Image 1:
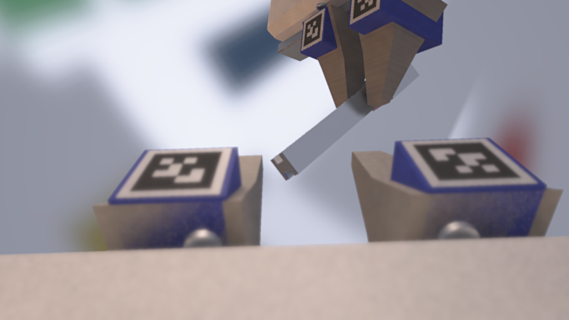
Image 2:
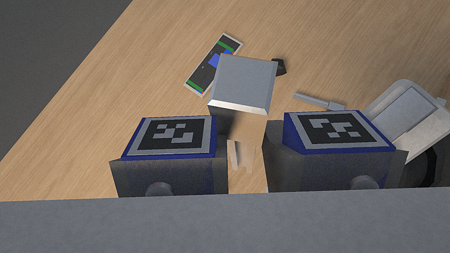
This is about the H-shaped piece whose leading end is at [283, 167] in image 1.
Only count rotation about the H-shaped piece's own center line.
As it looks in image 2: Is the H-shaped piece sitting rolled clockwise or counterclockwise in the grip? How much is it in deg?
14° clockwise

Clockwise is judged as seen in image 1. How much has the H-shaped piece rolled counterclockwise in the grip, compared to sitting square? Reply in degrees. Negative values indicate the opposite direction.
14

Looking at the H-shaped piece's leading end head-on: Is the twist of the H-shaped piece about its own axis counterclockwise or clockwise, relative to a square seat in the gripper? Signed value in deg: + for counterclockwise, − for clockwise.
14

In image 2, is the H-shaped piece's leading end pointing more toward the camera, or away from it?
away
